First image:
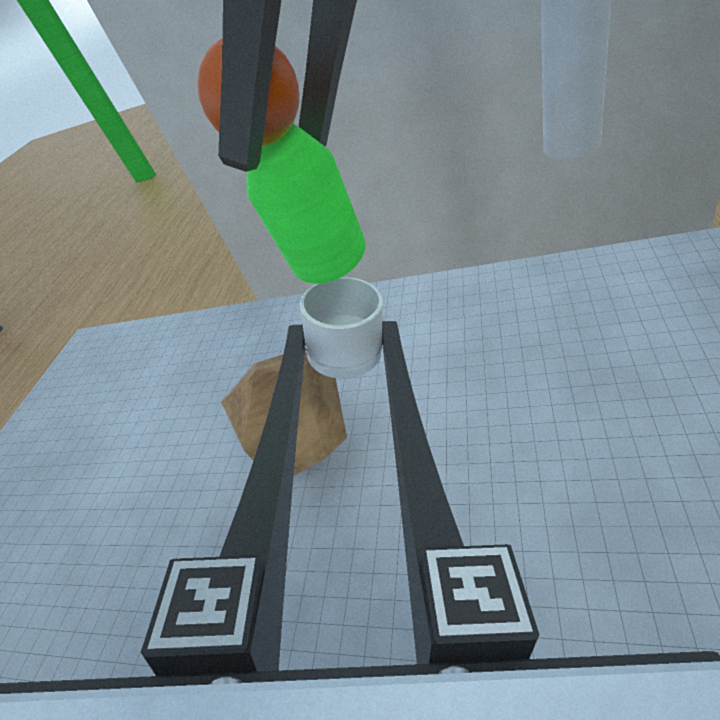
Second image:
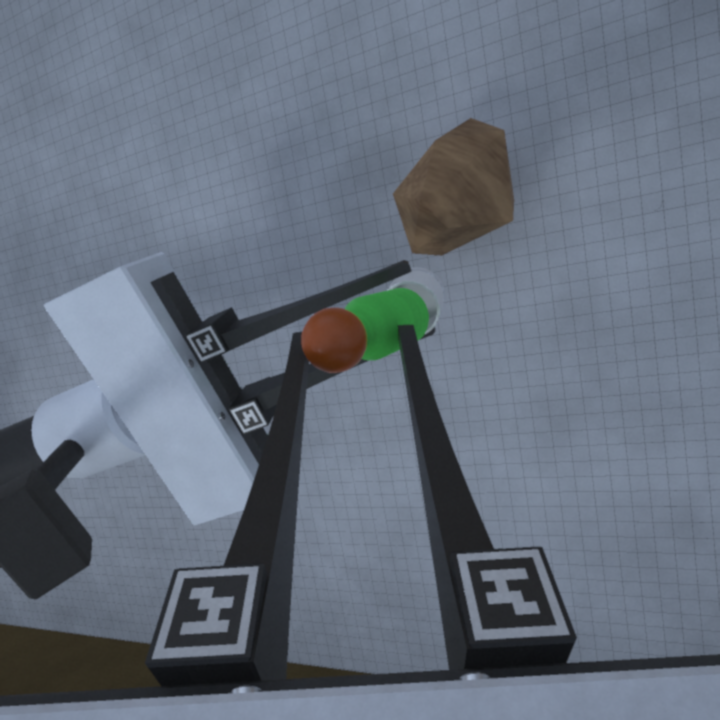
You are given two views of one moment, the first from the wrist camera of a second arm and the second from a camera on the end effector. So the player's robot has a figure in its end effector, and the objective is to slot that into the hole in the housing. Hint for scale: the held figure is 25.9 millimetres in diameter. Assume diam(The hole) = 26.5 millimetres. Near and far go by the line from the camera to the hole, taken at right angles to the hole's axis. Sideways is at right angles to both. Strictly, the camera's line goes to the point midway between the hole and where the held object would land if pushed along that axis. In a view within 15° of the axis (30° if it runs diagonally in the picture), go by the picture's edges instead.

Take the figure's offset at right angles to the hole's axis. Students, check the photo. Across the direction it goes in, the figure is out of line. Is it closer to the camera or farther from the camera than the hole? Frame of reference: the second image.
Closer
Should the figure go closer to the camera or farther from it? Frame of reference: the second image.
Farther
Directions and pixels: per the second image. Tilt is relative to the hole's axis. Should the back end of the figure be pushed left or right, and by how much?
Right, 19°
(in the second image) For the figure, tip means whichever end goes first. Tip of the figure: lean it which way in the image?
Left
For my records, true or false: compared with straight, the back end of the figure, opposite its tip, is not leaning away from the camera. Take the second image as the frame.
True
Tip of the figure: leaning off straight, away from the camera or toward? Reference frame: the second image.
Away
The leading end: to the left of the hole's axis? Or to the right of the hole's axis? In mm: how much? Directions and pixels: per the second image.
1.6 mm left
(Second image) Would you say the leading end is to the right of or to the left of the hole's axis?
Left
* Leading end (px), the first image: (328, 253)
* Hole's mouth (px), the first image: (341, 300)
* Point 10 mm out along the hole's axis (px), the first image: (339, 277)
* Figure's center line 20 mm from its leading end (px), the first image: (305, 206)
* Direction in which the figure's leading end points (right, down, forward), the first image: [0.28, 0.51, 0.81]
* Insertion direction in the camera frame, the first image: [0.02, 0.70, 0.71]
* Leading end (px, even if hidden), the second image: (402, 316)
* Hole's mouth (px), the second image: (409, 310)
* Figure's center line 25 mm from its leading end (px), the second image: (375, 326)
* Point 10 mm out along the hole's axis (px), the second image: (406, 317)
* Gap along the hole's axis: 18.6 mm
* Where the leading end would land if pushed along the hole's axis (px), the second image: (409, 303)
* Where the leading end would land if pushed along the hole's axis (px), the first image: (331, 298)
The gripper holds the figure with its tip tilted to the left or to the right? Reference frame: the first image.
The tip is tilted to the right.
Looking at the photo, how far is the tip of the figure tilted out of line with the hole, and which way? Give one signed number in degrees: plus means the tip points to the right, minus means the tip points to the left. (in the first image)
16°
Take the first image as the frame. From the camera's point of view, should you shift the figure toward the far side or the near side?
The near side
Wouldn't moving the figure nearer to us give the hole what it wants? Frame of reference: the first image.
Yes
